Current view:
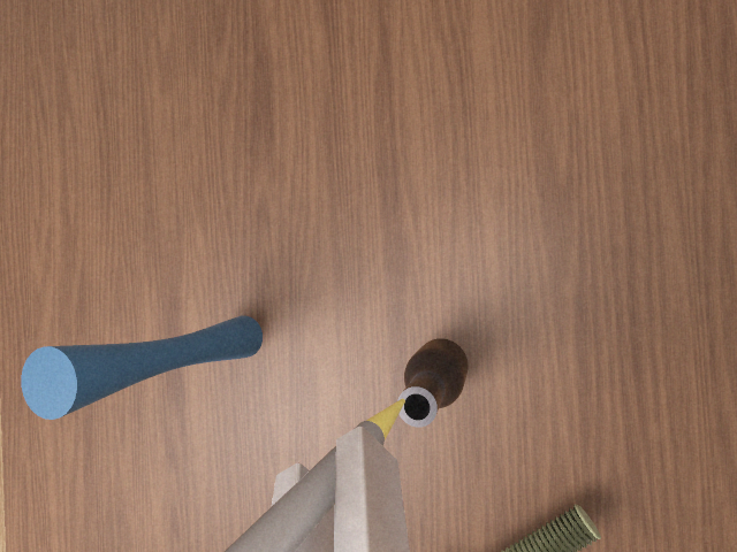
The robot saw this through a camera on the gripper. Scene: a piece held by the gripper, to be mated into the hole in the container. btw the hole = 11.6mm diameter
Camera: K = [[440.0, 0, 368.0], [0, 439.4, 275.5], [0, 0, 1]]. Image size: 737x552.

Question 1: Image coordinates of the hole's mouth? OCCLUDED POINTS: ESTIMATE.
(416, 407)
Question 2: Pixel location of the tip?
(403, 400)
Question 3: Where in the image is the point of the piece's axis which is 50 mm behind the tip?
(349, 457)
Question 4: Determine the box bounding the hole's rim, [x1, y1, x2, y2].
[403, 393, 430, 420]
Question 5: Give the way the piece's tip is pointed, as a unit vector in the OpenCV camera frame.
[0.40, -0.09, 0.91]
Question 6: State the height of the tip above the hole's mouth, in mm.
12.0 mm
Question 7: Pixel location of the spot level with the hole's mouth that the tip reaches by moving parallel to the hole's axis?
(408, 393)
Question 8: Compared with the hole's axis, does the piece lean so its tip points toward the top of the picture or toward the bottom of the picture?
Up
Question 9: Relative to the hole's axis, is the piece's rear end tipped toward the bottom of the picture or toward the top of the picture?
Down
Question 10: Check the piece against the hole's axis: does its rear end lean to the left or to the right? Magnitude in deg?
Left, 8°
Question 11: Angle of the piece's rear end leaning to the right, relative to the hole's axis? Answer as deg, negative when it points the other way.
-8
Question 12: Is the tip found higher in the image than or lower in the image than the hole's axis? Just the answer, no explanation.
Higher
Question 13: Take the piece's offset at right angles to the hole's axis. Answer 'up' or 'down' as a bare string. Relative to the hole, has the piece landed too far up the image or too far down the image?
up
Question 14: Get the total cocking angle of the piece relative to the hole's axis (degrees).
10°
